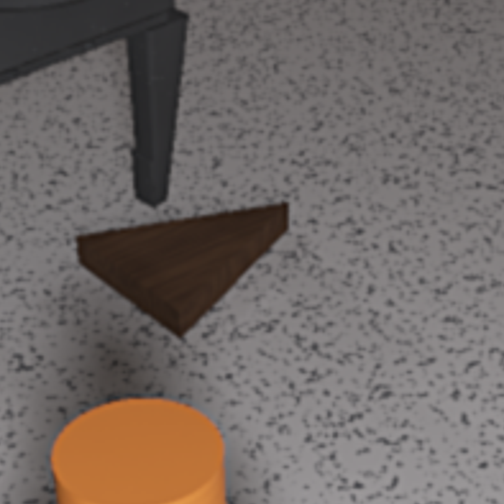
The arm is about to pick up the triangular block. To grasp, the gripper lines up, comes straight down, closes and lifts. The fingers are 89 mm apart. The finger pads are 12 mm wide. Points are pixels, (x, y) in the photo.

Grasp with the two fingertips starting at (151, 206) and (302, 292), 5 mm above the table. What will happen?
It's held firmly, and lifts cleanly.
